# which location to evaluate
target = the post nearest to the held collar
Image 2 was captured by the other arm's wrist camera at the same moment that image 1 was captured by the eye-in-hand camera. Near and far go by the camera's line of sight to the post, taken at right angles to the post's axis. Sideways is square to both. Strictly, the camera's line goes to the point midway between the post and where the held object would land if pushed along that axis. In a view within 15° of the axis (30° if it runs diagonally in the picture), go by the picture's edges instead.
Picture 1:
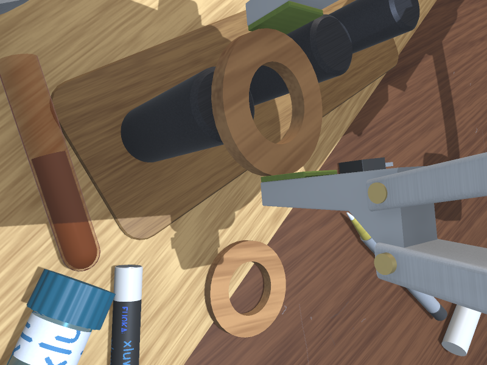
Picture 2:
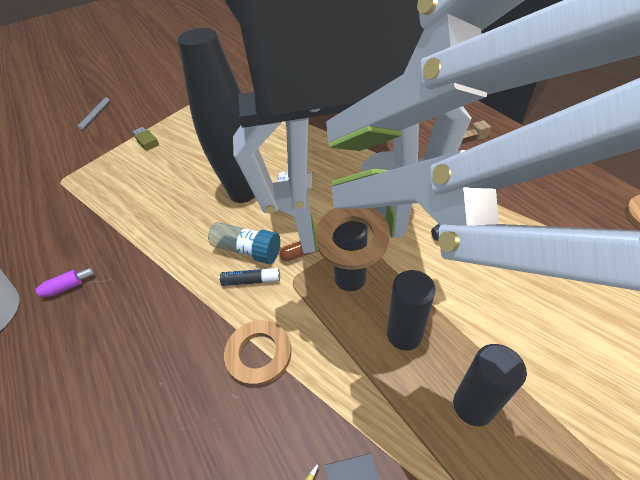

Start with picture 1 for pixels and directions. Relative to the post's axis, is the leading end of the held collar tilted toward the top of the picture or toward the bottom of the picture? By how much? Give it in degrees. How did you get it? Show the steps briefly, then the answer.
Leading end at [266, 105]
10 mm back along its center line: [290, 100]
If it were straight, that would be at [287, 98]
The difference has a component of 3.4 px toward the bottom of the picture
At about 3.44 px/mm, that's 3.4 / 3.44 = 1.0 mm
Its back end leans asin(1.0 / 10) = 6° that way, so its leading end points toward the top of the picture
Answer: 6 deg up

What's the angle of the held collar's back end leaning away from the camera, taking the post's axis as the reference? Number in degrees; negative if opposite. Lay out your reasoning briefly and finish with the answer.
If it were straight, the held collar would be seen about 42° from end-on
It's seen about 47° from end-on
Its back end leans 47 - 42 = 5° further from the camera, so its leading end points nearer to the camera
Answer: 5

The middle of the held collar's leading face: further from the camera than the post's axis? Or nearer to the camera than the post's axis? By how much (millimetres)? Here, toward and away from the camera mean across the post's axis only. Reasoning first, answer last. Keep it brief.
Picture 1: leading end at [266, 105], post at [226, 103]
Picture 2: leading end at [352, 237], post at [349, 225]
Let g be the gap along the axis, d the offset away from picture 1's camera, and s the offset downward in picture 1
s ≈ 4.7 mm
In picture 1 it looks 11.2 mm out along the axis: 0.6 g + 0.8 d - 0.02 s = 11.2
In picture 2 it looks -7.3 mm out along the axis: 0.67 g - 0.64 d - 0.37 s = -7.3
Solving: g = 3.0 mm, d = 11.9 mm
Answer: 11.9 mm further
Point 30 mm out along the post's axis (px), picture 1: [295, 76]
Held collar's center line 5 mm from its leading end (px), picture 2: [352, 233]
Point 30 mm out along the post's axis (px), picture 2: [348, 190]
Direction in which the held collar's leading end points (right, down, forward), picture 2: [0.12, 0.54, 0.83]
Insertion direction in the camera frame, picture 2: [0.07, 0.64, 0.76]
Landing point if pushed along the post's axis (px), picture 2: [352, 241]
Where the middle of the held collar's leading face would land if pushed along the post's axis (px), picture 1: [260, 107]

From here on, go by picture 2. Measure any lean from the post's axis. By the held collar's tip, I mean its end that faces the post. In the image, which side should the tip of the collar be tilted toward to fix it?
Left

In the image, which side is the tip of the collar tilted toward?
Right
